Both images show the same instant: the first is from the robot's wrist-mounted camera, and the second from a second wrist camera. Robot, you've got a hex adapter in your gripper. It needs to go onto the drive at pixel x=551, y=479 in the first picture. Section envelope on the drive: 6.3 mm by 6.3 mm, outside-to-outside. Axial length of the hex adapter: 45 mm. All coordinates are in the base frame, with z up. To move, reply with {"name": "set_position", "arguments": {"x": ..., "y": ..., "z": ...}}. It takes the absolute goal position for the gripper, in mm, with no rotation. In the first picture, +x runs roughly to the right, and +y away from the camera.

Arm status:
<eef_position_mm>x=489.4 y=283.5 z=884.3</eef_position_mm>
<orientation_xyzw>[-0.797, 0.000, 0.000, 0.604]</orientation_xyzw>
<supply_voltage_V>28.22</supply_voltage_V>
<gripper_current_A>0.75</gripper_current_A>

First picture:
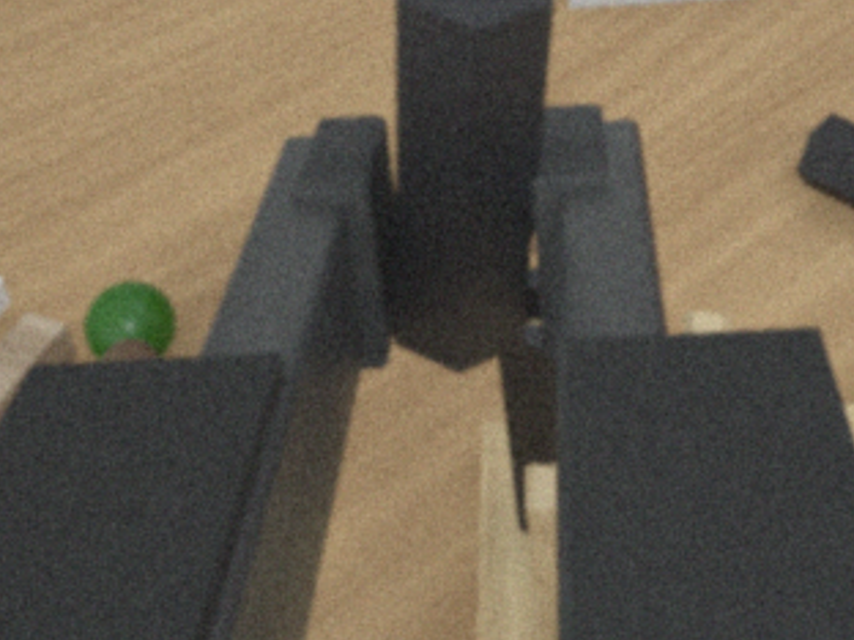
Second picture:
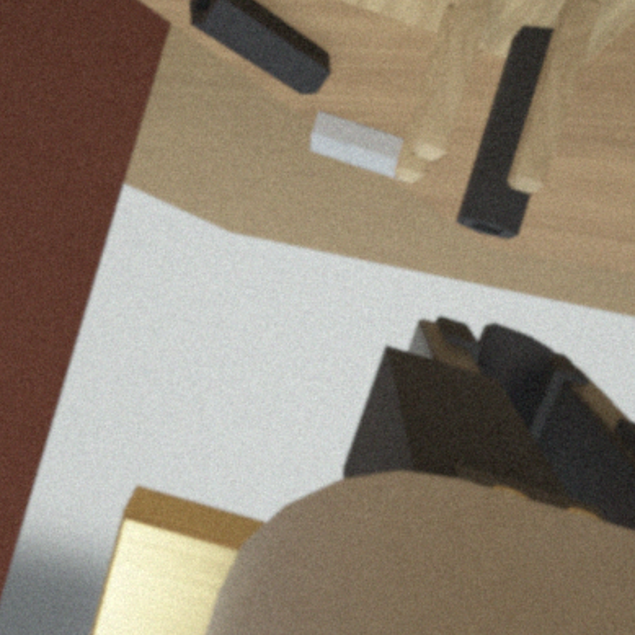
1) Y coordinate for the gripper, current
283.5 mm

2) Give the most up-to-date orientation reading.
[-0.797, 0.000, 0.000, 0.604]

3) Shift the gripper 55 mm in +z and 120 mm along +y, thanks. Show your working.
Now at x=489.4 y=283.5 z=884.3
Move by x=0.0 y=120.0 z=55.0
x: 489.4 + 0.0 = 489.4
y: 283.5 + 120.0 = 403.5
z: 884.3 + 55.0 = 939.3
Answer: {"name": "set_position", "arguments": {"x": 489.4, "y": 403.5, "z": 939.3}}
